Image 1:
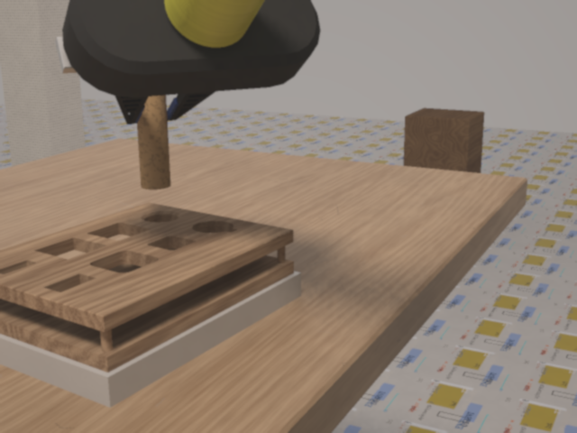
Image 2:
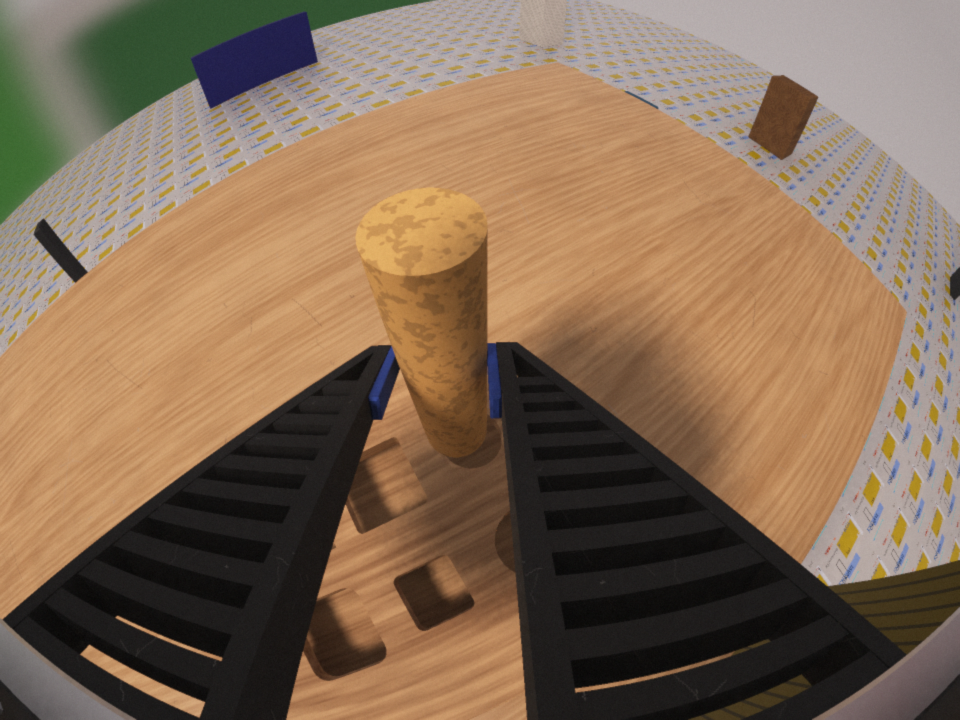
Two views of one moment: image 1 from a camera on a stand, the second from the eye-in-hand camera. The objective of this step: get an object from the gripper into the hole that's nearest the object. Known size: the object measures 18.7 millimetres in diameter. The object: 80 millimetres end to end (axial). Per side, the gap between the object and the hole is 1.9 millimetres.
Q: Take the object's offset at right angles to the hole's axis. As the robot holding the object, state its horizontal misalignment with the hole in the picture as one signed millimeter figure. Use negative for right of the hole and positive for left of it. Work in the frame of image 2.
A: +4.5 mm

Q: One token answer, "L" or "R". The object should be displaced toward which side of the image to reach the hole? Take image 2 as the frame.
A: R

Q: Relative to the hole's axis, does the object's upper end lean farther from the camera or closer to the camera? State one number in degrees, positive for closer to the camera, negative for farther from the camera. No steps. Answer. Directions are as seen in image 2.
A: 0

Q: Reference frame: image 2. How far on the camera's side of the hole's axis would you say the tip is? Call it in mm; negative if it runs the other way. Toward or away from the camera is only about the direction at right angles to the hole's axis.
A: 3.9

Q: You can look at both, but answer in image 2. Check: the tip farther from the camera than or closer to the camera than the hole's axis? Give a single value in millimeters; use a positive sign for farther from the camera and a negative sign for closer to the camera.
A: -3.9

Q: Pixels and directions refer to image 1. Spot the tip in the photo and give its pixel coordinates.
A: (155, 186)

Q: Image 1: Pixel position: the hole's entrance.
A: (161, 216)

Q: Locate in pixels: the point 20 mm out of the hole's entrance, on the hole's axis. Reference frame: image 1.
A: (159, 186)

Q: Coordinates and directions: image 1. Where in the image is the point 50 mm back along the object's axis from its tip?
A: (151, 106)

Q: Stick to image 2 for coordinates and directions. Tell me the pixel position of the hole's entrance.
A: (471, 437)

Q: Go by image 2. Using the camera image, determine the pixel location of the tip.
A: (456, 428)

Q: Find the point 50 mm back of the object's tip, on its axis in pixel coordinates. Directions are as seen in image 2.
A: (439, 340)

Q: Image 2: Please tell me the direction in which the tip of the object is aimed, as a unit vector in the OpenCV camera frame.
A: [0.02, 0.51, 0.86]

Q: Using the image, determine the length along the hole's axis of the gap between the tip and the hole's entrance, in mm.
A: 21.6 mm

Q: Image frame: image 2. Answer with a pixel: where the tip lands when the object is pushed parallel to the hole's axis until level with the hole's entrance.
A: (460, 449)

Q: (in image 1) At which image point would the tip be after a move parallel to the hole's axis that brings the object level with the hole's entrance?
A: (157, 219)

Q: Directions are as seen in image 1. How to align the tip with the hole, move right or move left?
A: Right

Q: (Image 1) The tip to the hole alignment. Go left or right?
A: Right

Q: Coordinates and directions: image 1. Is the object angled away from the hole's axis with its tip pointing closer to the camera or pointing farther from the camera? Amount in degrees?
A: 0°

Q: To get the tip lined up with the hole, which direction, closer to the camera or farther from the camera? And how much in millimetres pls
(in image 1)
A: Farther, 5.4 mm

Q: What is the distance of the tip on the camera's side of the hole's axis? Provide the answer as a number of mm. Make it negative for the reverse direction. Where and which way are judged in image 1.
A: 5.4
